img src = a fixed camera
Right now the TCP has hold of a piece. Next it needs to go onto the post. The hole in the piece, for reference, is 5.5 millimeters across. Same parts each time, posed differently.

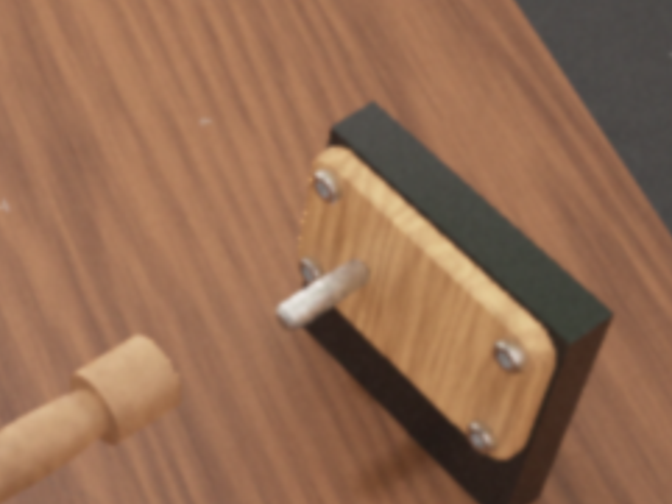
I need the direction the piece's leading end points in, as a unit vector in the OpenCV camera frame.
[0.81, -0.46, 0.35]

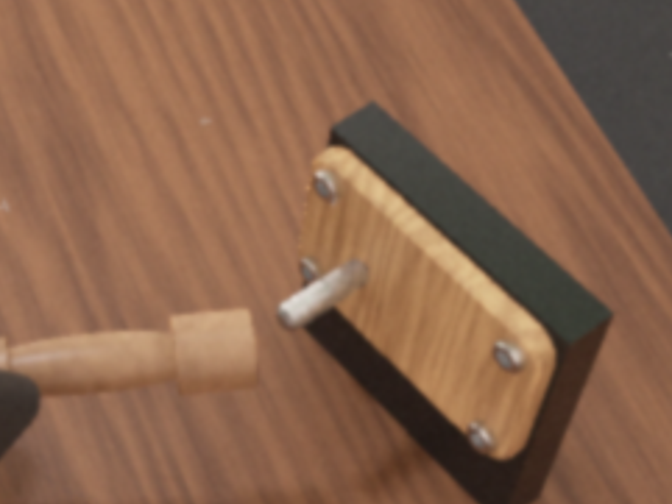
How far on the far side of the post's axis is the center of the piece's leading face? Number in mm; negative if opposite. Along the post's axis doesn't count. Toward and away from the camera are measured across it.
-0.9
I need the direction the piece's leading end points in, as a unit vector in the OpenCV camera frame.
[0.99, -0.10, -0.05]

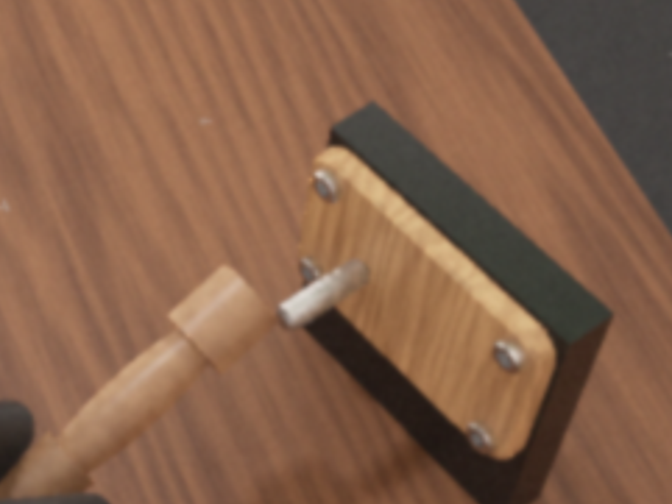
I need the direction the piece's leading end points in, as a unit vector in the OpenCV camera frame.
[0.74, -0.67, 0.02]

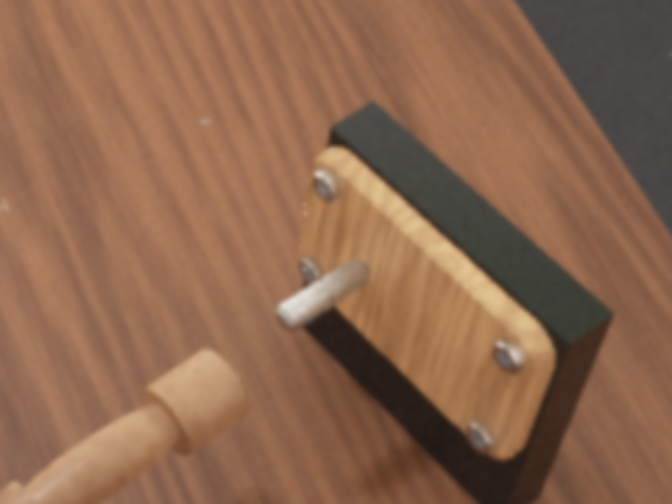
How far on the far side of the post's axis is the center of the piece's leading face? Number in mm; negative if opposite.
8.3
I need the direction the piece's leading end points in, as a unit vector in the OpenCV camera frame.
[0.81, -0.50, 0.31]

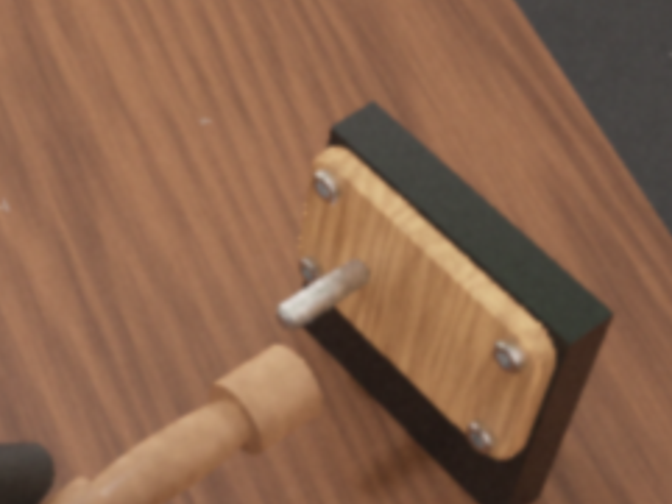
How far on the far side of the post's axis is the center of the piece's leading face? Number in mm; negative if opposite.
-5.8
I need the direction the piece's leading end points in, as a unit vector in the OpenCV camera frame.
[0.82, -0.47, 0.33]

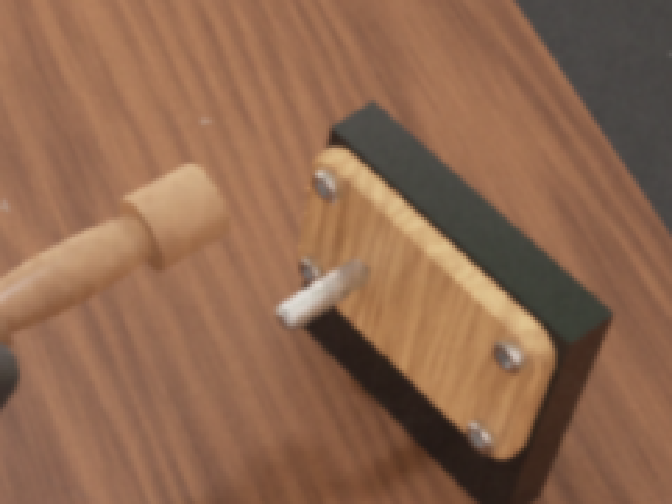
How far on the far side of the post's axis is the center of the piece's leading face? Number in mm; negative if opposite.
-10.4
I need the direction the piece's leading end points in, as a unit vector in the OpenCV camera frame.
[0.86, -0.45, 0.22]
